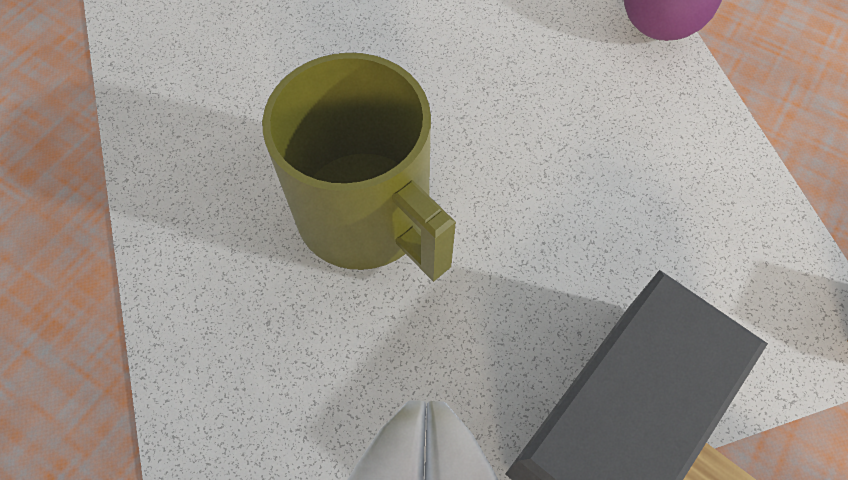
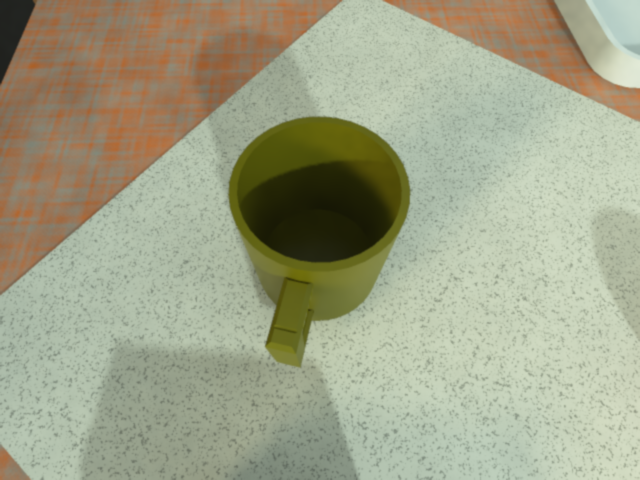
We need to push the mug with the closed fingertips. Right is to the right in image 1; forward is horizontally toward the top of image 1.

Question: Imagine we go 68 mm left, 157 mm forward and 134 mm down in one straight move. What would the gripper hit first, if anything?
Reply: The mug
